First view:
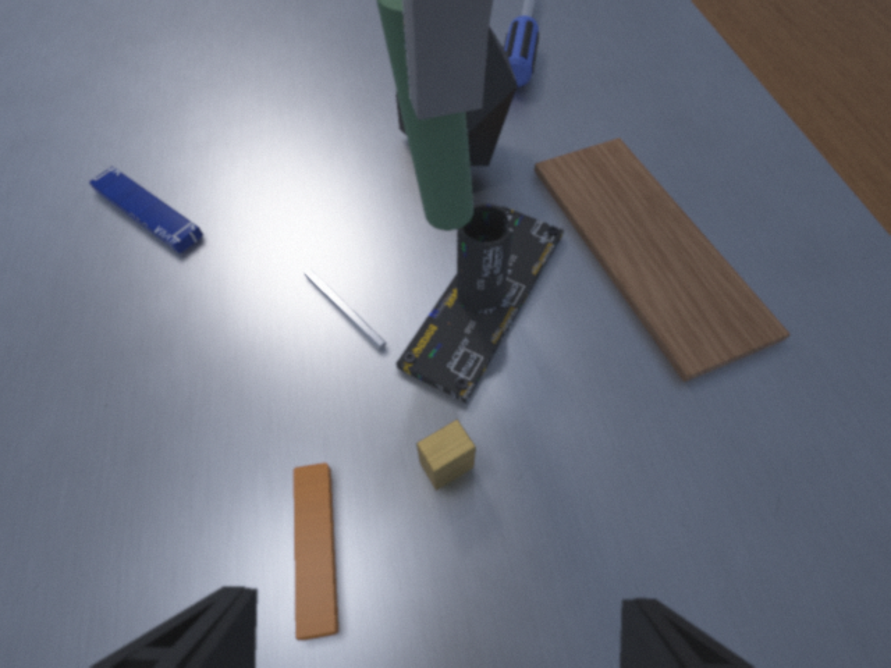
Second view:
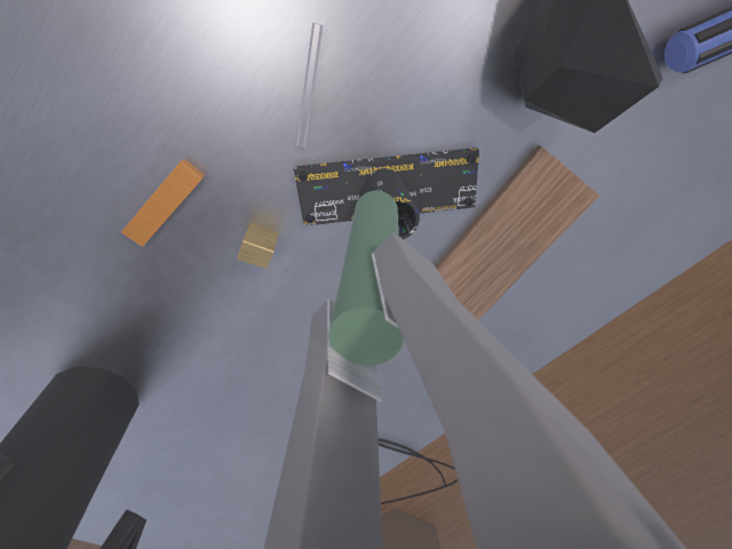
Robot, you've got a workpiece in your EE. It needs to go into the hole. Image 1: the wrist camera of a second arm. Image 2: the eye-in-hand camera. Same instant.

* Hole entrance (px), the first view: [485, 223]
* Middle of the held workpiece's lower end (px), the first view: [448, 210]
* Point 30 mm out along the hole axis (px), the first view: [489, 174]
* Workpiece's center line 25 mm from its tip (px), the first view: [442, 171]
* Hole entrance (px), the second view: [396, 220]
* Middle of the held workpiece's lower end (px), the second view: [376, 211]
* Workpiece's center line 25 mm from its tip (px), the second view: [374, 231]
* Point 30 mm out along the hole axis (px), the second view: [406, 244]
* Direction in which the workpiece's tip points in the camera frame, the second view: [0.05, -0.51, 0.86]
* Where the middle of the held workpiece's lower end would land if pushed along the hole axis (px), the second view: [373, 201]
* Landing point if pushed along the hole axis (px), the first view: [449, 231]
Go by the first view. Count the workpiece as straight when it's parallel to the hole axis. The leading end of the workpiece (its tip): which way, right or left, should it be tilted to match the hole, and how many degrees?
Left, 5°
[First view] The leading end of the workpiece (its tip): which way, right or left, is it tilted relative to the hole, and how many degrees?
Right, 5°
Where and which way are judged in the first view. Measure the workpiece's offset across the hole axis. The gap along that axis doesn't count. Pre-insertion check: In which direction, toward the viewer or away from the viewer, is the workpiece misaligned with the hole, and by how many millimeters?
Toward the viewer, 5.4 mm
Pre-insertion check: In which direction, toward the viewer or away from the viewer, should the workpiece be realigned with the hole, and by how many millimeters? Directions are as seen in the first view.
Away from the viewer, 5.4 mm
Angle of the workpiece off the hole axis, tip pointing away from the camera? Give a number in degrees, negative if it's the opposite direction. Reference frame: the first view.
+7
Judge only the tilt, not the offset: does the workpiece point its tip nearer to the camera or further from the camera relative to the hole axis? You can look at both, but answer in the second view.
Further
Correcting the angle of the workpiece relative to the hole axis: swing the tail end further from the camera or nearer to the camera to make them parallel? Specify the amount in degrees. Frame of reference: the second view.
3° further
